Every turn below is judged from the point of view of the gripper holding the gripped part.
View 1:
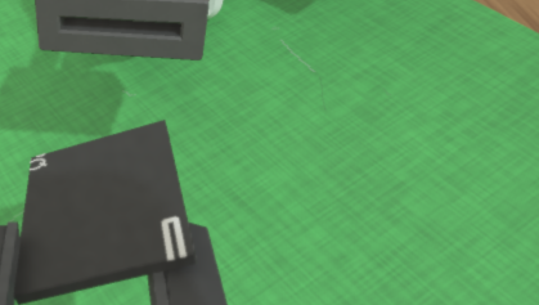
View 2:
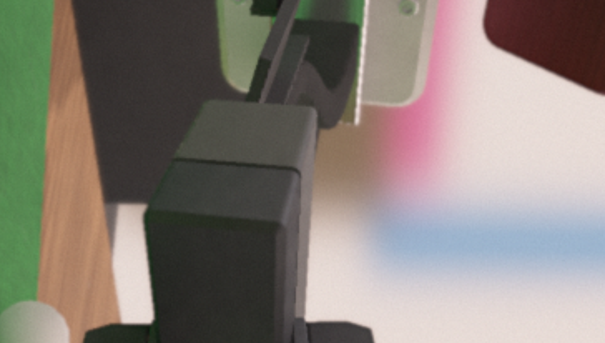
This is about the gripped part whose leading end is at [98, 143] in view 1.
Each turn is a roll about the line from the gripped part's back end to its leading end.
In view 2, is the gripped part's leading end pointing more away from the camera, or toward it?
Toward
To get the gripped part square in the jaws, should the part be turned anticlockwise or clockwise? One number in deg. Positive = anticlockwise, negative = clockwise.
-17.4
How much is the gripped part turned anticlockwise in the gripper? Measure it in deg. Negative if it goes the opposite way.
17.4
